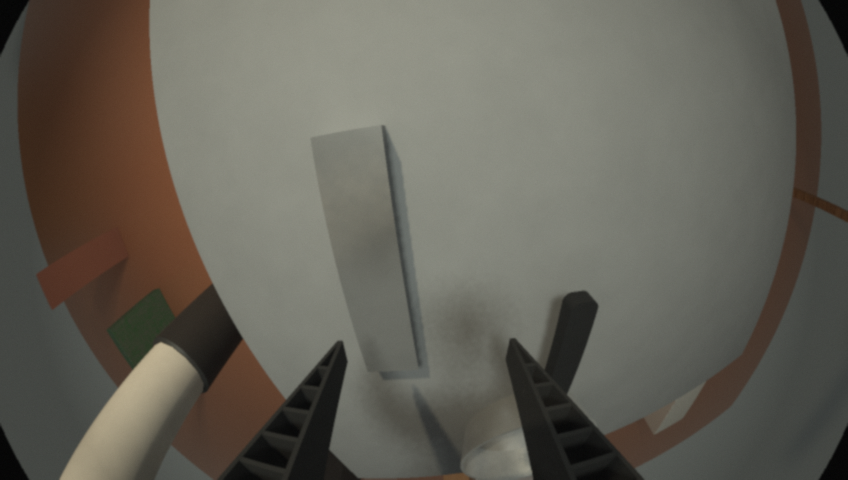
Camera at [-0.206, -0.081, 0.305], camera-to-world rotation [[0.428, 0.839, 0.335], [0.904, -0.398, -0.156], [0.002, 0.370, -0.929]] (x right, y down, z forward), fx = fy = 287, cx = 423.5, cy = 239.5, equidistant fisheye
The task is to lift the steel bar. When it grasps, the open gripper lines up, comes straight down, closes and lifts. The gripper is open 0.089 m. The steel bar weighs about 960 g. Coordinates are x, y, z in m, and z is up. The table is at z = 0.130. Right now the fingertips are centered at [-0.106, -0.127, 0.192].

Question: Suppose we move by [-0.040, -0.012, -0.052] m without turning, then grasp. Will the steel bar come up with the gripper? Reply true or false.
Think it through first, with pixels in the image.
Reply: Open fingertips: [317, 260] and [452, 259]
Their height above the table: 0.011 m
Way in: clear.
The fingers overlap it by 0.006 m from their tips.
Width at the pads: 0.041 m
Once gripped, the pads press on it head-on.
Weight: about 960 g
Center of mass: [371, 269], 0.008 m horizontally from the middle of where it's gripped
The pads can hold that.
Answer: true

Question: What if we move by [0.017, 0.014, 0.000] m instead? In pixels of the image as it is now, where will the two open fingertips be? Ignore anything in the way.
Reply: [382, 365] and [536, 358]

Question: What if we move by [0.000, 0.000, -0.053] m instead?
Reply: [362, 298] and [489, 297]

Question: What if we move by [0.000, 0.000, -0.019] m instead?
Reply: [352, 329] and [500, 327]

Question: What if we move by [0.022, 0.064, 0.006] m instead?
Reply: [471, 350] and [615, 333]
